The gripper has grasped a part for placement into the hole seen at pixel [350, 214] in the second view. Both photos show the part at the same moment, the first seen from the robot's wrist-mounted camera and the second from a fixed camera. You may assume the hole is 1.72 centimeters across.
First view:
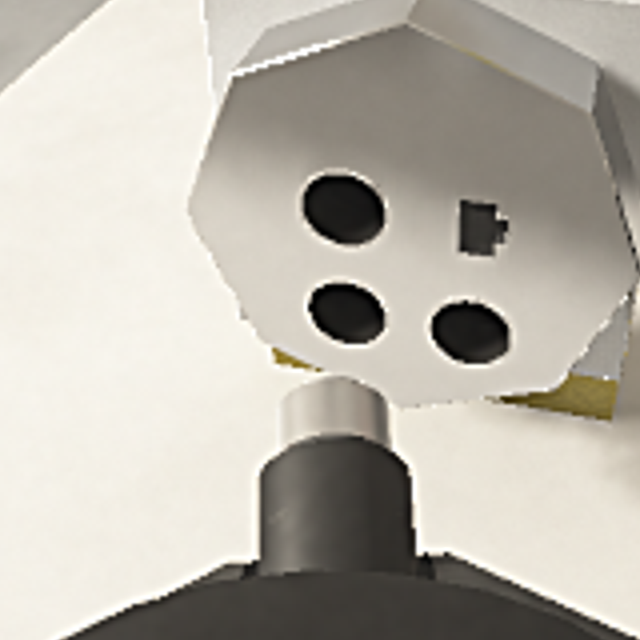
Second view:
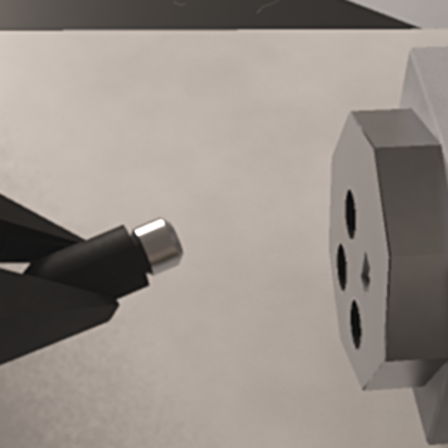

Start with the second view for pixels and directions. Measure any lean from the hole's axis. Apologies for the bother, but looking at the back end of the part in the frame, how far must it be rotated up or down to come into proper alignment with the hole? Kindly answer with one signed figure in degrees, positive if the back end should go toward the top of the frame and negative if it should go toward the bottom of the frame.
+19.6°

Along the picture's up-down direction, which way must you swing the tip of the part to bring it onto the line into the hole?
Downward

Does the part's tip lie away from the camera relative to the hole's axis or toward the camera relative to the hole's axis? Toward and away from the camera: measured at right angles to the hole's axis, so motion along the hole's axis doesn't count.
toward

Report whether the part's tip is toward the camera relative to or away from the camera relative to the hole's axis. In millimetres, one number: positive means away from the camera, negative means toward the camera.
-16.8

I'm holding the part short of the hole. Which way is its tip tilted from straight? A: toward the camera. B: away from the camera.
B

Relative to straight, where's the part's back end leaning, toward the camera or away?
It's leaning toward the camera.

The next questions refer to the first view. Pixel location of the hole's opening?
(343, 210)

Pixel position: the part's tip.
(332, 399)

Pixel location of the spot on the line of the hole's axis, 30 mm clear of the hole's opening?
(298, 303)

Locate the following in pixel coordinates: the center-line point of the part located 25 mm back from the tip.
(337, 550)

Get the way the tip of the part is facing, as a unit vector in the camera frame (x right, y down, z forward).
[-0.01, -0.83, 0.56]

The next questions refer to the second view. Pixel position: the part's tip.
(176, 238)

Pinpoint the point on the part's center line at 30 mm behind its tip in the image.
(89, 275)

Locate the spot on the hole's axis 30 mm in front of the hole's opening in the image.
(262, 219)

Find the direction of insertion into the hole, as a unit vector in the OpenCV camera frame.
[0.99, -0.06, 0.13]

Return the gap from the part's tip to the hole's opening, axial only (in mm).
60.7 mm

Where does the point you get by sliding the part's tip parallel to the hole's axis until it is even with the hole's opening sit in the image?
(362, 228)

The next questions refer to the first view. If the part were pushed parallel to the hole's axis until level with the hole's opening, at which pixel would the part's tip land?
(419, 181)

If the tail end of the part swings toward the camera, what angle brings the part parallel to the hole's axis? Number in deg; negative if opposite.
4.4

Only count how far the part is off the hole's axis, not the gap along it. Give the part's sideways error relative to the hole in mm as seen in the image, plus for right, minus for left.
+11.1 mm
